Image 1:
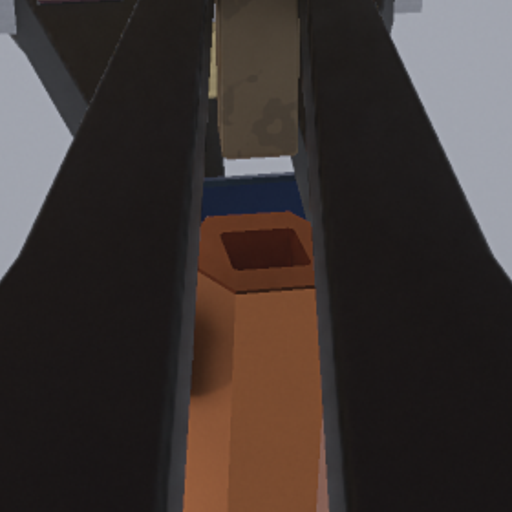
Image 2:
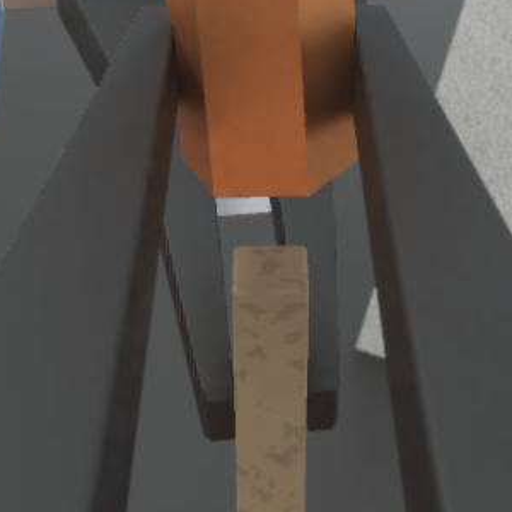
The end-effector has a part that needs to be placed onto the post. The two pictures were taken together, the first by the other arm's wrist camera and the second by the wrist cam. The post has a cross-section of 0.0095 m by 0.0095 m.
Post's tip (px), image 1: [257, 141]
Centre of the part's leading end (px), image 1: [264, 248]
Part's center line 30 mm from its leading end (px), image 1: [255, 455]
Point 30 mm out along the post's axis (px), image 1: [259, 332]
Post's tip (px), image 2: [270, 266]
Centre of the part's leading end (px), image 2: [270, 160]
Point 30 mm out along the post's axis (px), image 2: [270, 57]
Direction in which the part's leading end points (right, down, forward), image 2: [0.05, 0.92, 0.39]
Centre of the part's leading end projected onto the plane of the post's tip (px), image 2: [270, 230]
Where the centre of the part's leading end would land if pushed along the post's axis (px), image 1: [263, 171]
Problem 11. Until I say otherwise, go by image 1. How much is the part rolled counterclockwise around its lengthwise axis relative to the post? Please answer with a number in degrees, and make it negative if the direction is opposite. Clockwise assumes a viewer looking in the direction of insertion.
-6.5
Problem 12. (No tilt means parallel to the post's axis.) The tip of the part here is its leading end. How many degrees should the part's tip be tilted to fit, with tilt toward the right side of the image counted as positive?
-2.9°
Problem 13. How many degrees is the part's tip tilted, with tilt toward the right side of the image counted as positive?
2.9°
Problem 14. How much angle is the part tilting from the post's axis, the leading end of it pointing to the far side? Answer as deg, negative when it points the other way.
7.3
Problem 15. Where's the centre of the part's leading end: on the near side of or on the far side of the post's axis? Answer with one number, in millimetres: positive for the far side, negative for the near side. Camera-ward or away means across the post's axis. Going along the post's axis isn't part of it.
-7
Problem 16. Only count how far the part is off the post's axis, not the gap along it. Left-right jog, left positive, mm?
1 mm
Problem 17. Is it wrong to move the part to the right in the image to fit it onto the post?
Yes
